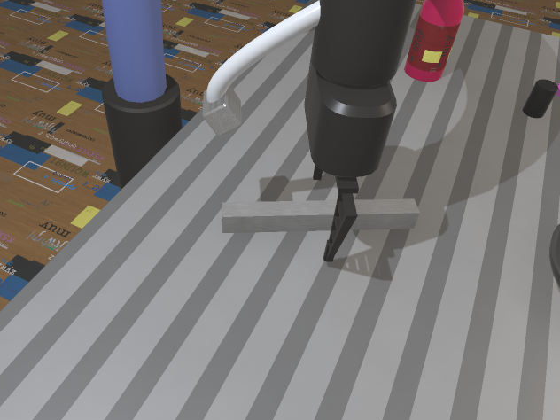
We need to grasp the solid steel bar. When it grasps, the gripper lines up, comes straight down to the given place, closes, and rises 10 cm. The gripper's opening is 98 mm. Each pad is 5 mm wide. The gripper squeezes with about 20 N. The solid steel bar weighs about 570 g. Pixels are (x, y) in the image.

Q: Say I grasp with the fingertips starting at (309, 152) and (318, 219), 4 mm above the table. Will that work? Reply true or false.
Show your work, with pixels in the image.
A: Way in: a finger hits the solid steel bar at (317, 206).
Answer: false
